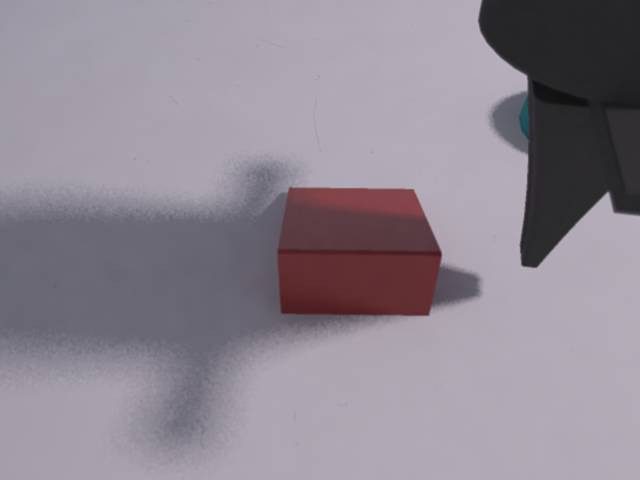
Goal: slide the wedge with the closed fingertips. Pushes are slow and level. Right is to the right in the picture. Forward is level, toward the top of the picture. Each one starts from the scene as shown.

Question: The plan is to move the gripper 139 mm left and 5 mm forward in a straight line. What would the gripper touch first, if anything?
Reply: The wedge

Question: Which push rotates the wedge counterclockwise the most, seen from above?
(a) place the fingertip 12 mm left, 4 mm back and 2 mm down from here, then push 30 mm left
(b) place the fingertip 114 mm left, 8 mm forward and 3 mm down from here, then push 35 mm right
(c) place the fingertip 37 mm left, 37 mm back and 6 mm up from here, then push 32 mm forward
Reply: (c)

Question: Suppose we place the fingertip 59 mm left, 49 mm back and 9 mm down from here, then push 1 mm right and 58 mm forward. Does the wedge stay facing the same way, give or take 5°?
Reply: Yes.

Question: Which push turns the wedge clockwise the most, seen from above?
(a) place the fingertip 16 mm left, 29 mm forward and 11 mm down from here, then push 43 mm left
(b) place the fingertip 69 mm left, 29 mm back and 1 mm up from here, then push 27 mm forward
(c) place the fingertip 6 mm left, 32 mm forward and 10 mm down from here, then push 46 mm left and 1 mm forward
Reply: (b)
